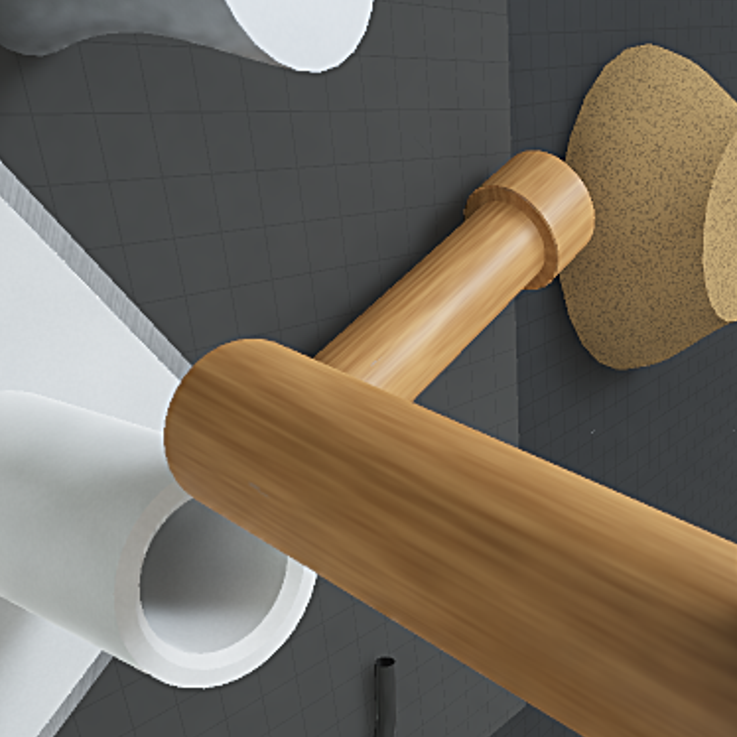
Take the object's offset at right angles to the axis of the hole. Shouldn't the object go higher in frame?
No
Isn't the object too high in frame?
Yes
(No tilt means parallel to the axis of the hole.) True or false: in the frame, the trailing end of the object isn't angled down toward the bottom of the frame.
False
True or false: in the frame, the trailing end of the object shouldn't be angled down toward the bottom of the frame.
True
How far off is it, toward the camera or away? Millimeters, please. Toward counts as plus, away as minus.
+15.7 mm
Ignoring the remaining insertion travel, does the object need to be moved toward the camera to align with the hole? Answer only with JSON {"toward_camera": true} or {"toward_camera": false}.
{"toward_camera": false}
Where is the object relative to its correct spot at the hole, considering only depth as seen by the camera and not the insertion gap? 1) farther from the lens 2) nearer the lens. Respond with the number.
2
